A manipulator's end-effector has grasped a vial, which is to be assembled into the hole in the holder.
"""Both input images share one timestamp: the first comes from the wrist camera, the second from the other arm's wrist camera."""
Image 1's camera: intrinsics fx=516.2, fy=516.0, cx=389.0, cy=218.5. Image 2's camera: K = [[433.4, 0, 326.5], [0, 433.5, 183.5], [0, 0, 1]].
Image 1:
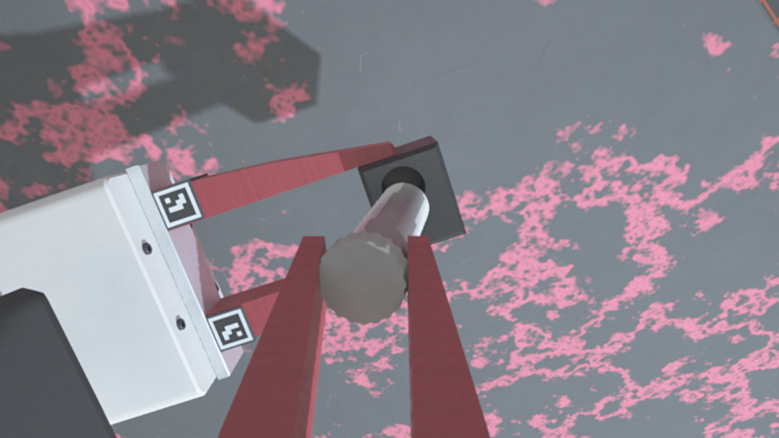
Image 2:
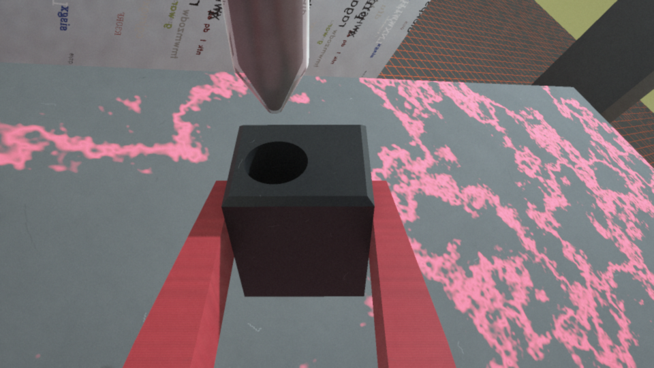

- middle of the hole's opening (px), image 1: (403, 188)

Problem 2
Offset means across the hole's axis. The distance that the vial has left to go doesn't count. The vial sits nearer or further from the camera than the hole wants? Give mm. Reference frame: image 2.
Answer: Further, 2.2 mm.

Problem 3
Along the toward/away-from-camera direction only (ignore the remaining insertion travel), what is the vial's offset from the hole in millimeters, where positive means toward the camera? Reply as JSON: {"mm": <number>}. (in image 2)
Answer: {"mm": -2.2}
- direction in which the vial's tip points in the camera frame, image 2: [-0.04, 0.55, 0.84]
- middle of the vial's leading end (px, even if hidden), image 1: (410, 195)
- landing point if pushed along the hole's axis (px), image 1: (409, 188)
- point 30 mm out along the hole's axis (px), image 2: (265, 65)
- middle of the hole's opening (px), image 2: (276, 161)
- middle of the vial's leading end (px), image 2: (274, 107)
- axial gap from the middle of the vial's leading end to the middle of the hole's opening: 16.7 mm
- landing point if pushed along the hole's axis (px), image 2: (279, 156)
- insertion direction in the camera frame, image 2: [0.00, 0.70, 0.71]
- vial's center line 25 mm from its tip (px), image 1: (399, 215)
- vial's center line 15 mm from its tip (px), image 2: (270, 62)
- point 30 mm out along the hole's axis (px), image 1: (404, 201)

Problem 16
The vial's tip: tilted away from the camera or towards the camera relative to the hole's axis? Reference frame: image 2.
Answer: away

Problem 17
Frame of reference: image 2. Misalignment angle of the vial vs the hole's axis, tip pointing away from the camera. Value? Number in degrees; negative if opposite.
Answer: 11.9
